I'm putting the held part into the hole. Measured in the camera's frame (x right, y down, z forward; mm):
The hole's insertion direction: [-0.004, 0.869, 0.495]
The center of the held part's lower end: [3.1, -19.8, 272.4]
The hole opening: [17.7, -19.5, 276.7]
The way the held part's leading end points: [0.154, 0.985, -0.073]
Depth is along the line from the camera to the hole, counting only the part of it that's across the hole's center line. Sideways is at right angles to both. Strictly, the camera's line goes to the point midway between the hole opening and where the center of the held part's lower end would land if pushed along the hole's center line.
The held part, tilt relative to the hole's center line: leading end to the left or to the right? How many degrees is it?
Right, 10°
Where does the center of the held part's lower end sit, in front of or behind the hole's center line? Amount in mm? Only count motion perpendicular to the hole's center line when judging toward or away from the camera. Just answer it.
In front, 4.3 mm
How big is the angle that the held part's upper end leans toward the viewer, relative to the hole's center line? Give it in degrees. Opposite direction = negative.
-34
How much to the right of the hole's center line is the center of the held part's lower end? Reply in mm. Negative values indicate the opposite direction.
-14.5
